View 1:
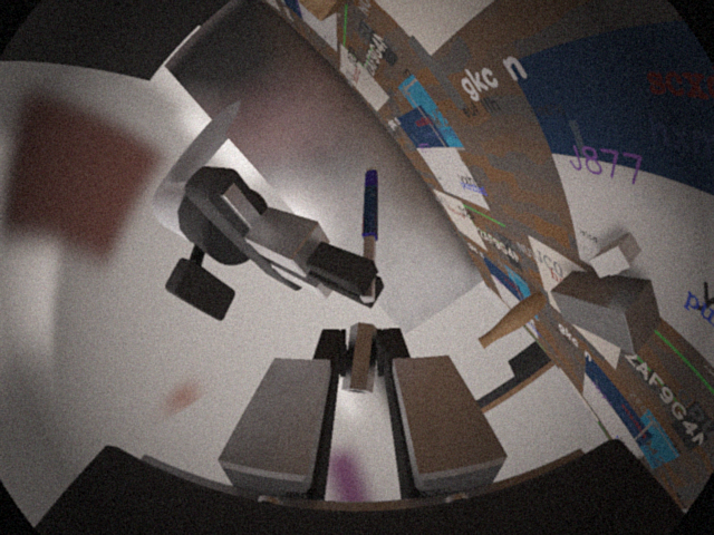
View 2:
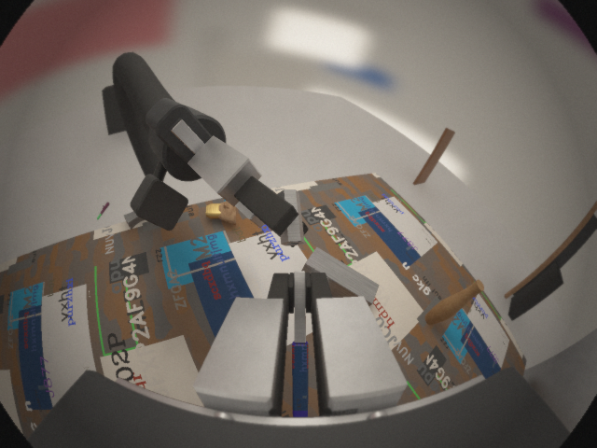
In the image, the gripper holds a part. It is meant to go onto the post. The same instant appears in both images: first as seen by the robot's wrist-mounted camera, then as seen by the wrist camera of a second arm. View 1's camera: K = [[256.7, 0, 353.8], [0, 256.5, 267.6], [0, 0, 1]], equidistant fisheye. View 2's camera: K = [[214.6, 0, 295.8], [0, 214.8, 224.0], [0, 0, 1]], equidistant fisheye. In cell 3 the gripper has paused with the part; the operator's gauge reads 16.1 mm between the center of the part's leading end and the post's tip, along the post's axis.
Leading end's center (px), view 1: (364, 327)
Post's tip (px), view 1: (367, 300)
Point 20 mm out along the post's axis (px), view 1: (365, 337)
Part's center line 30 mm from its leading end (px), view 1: (357, 387)
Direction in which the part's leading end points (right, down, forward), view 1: [0.12, -0.81, 0.57]
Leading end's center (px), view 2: (292, 243)
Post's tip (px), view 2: (299, 271)
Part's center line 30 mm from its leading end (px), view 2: (288, 196)
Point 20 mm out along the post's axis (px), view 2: (299, 237)
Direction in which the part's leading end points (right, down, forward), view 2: [0.10, 0.96, -0.26]
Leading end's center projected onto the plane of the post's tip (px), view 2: (293, 271)
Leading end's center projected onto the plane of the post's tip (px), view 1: (366, 297)
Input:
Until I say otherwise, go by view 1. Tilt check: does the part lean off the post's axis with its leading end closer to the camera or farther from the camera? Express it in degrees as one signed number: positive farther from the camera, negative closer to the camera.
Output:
4
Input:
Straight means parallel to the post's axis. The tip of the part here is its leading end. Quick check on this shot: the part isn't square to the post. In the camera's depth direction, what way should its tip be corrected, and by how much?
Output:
Toward the camera, 4°
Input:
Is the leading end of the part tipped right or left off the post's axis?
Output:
Right
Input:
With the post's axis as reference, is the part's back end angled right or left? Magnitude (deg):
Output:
Left, 3°
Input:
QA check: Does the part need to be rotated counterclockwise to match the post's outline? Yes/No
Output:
No
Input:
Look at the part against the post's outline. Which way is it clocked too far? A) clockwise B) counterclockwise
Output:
B
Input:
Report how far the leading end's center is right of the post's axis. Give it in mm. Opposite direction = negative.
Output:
-1
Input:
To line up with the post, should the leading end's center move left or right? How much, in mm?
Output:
Right, 1 mm
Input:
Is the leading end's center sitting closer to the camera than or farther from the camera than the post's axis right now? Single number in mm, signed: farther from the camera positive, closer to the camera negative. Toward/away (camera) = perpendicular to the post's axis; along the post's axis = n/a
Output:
-4
